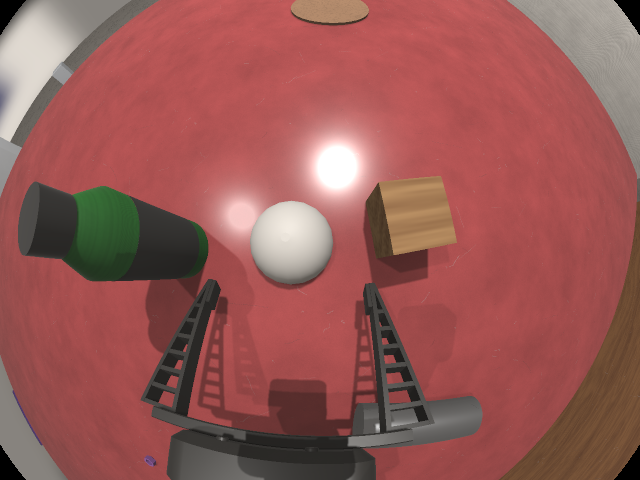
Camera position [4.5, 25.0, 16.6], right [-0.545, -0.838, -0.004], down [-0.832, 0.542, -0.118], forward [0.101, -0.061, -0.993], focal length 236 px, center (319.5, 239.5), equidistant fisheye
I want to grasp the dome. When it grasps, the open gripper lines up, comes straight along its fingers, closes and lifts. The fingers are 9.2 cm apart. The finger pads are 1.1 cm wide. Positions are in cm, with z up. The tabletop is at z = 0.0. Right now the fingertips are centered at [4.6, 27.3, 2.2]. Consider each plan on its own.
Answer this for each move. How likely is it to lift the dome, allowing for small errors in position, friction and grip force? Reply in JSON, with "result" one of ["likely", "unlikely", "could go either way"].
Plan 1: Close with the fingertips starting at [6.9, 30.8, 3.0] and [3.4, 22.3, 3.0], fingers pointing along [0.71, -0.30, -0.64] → {"result": "unlikely"}
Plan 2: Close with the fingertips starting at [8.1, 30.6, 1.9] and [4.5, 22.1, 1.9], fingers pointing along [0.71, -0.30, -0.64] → {"result": "unlikely"}
